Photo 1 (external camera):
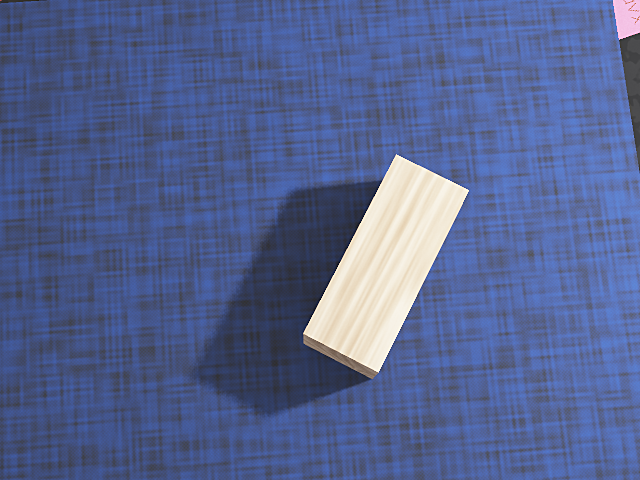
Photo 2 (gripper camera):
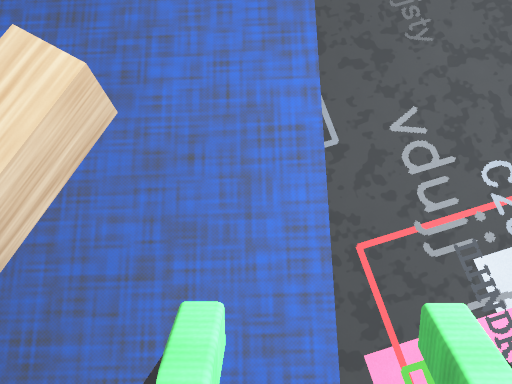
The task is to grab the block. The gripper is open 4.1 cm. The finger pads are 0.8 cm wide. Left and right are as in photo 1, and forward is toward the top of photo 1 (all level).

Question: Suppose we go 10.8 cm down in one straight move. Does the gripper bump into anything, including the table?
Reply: No.
